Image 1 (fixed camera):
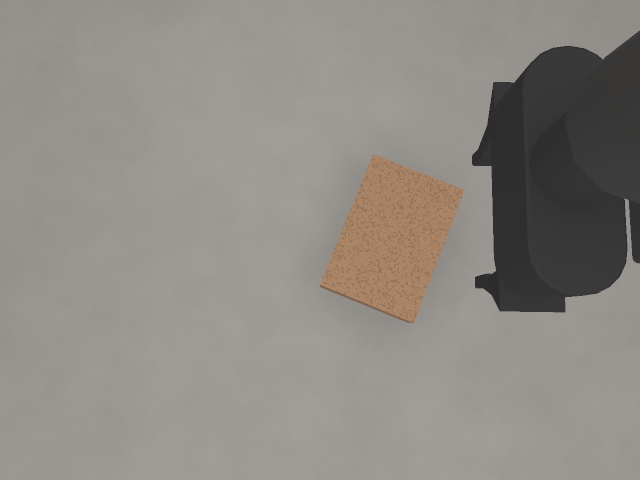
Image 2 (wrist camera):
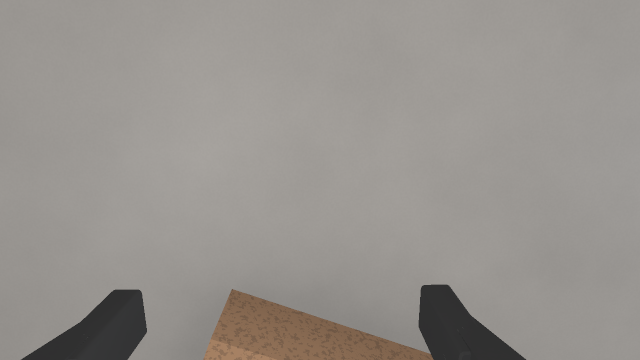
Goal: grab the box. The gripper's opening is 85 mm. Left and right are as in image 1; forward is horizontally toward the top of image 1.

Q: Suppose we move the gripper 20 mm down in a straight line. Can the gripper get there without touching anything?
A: Yes
